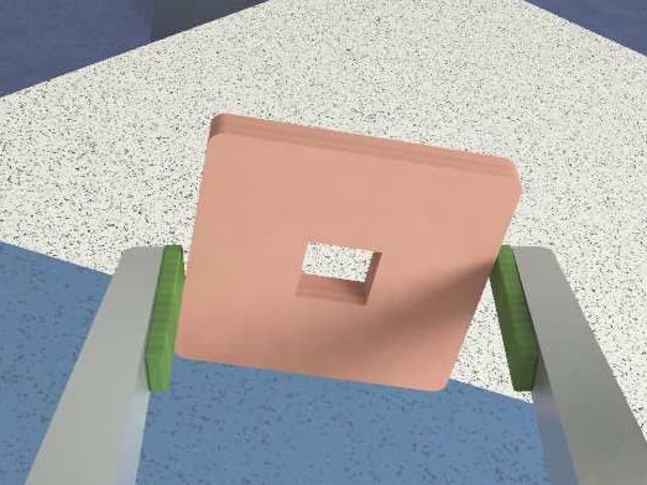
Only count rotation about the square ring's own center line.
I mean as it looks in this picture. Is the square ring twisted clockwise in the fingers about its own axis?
Yes

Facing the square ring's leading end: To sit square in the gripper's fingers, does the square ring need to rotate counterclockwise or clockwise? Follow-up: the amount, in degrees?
11° clockwise

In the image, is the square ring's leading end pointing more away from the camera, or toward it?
Away
